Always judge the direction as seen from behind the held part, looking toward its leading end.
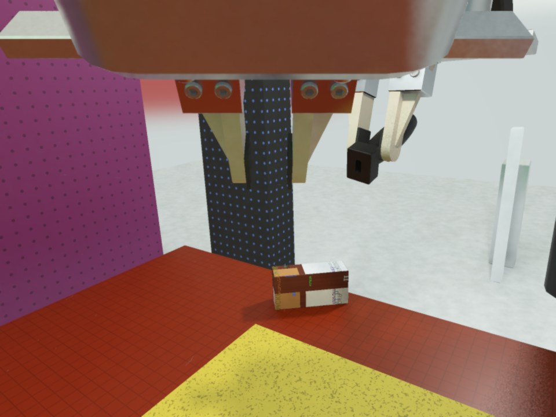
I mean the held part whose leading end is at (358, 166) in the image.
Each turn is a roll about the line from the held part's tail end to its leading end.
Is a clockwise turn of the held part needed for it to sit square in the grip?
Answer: yes

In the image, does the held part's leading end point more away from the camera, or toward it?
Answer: toward
